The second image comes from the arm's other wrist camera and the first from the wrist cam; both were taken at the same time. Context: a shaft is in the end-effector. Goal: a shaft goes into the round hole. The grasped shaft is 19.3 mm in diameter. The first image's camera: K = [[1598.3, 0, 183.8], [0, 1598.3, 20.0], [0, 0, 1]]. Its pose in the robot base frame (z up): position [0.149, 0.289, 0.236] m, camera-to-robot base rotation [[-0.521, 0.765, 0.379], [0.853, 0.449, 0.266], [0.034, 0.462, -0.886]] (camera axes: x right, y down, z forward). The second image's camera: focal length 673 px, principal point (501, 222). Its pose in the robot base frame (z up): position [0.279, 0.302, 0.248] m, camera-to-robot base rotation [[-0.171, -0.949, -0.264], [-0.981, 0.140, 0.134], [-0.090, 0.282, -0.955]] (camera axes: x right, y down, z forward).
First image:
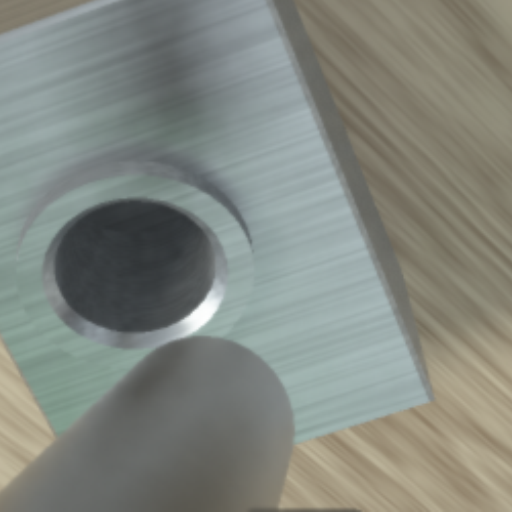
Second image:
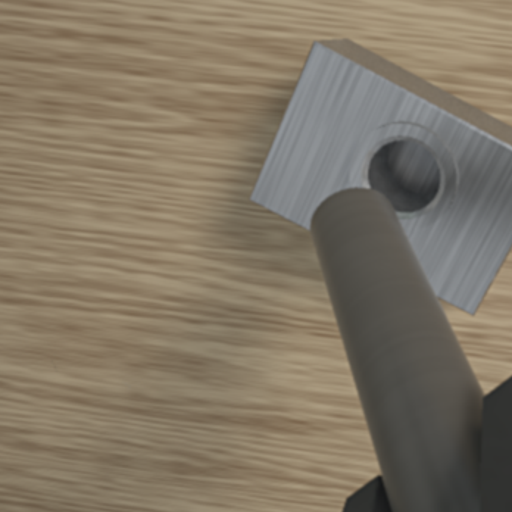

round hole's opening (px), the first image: (135, 275)
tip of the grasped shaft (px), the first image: (202, 428)
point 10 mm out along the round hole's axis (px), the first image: (135, 328)
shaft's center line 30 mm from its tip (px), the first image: (168, 488)
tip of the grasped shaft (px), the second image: (353, 224)
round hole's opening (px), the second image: (402, 178)
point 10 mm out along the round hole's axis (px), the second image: (393, 187)
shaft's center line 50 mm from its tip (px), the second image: (415, 383)
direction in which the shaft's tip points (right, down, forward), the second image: [-0.38, -0.54, 0.75]
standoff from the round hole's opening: 27.1 mm
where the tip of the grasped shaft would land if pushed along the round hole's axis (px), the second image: (384, 195)
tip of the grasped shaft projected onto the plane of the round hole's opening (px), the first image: (193, 273)
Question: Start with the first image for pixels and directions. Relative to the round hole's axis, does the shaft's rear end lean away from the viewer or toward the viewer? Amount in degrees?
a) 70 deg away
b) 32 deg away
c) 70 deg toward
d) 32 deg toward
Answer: d
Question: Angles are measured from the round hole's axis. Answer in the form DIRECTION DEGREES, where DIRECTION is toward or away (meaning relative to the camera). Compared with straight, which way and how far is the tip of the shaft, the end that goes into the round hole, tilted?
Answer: away 32
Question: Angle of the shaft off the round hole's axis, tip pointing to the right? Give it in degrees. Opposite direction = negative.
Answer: 7
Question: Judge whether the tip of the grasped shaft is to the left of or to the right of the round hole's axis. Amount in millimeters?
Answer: right, 6.9 mm
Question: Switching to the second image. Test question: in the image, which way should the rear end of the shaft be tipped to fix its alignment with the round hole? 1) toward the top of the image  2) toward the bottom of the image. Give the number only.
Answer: 1
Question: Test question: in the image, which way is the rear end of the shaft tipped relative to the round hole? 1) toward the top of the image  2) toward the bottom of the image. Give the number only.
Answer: 2
